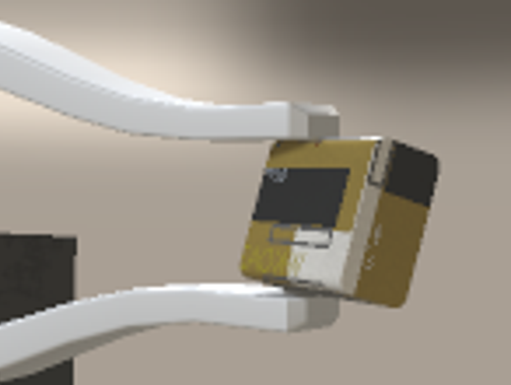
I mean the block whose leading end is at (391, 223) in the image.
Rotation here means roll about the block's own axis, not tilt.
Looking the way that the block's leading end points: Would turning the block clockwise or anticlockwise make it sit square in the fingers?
clockwise
